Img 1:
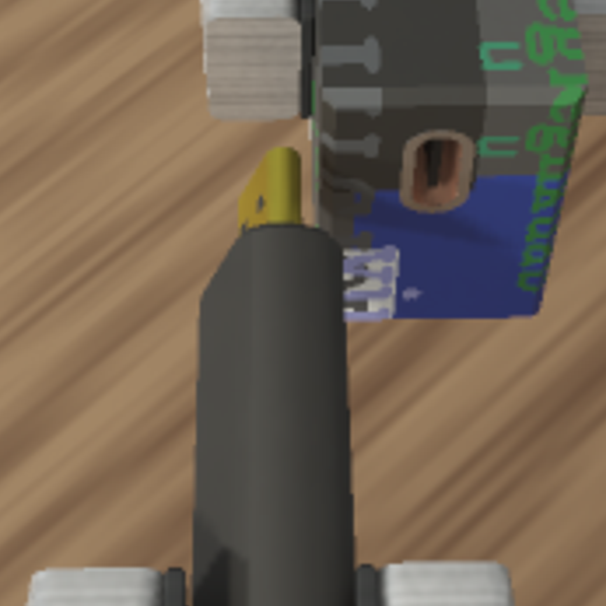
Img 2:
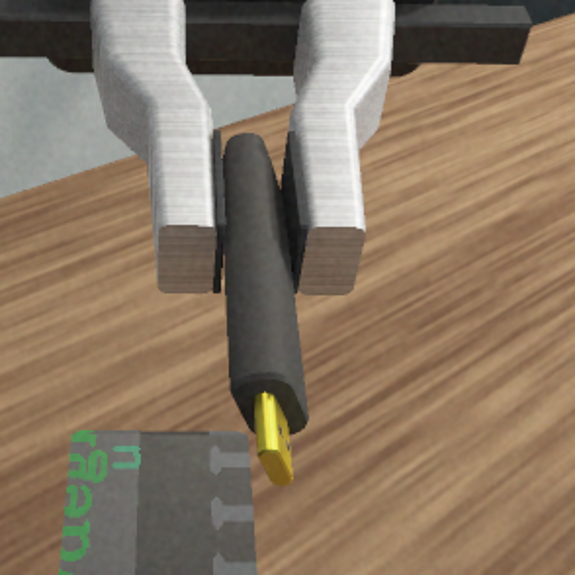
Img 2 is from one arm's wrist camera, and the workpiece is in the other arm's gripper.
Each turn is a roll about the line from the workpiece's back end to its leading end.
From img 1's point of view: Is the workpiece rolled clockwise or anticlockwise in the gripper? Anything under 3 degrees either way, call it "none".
Clockwise
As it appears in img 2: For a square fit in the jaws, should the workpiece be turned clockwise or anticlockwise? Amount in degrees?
19 degrees clockwise
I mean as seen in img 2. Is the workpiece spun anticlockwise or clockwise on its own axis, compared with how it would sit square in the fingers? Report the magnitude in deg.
19 degrees anticlockwise
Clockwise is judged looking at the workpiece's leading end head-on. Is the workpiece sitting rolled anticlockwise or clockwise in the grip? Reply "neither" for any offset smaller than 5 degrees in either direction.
Anticlockwise
